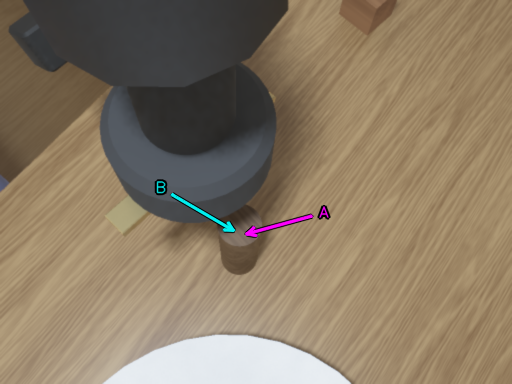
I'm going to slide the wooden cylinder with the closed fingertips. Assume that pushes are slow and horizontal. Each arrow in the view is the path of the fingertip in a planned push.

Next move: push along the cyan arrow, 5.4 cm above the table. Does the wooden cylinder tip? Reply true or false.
true
